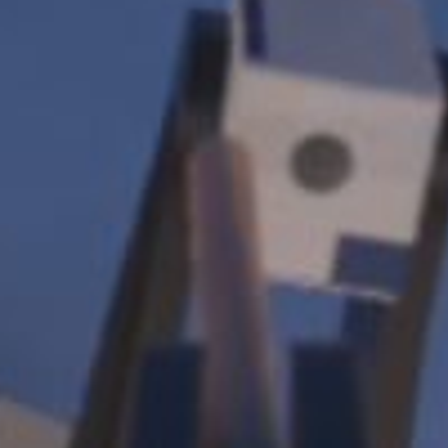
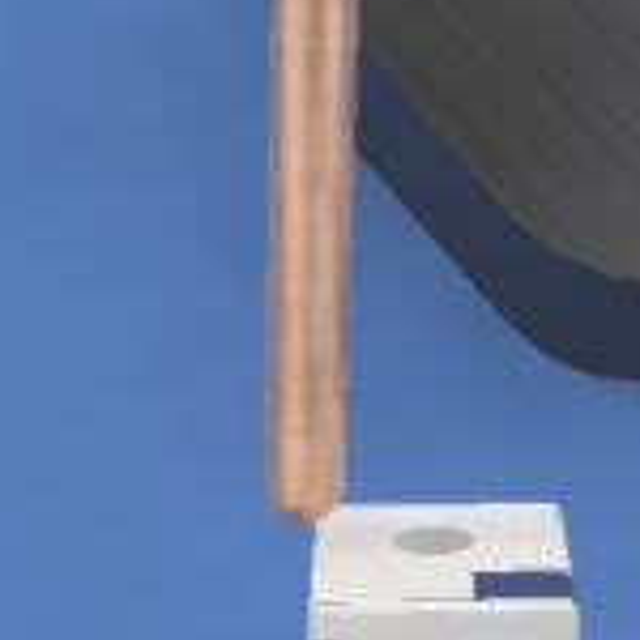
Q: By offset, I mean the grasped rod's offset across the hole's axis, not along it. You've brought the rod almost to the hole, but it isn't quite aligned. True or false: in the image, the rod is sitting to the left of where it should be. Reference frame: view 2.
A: True
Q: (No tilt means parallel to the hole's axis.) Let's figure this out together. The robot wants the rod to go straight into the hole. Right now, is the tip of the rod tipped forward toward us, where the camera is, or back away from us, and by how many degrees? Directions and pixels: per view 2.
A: Back away from us, 7 degrees.
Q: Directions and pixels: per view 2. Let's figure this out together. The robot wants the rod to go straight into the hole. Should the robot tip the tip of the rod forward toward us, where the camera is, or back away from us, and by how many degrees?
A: Forward toward us, 7 degrees.
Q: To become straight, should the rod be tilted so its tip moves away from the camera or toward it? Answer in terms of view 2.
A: It should be tilted so its tip moves toward the camera.
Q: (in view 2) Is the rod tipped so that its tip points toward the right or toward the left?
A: Its tip points toward the left.
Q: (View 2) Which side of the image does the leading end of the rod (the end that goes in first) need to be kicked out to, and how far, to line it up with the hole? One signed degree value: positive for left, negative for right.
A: -3°
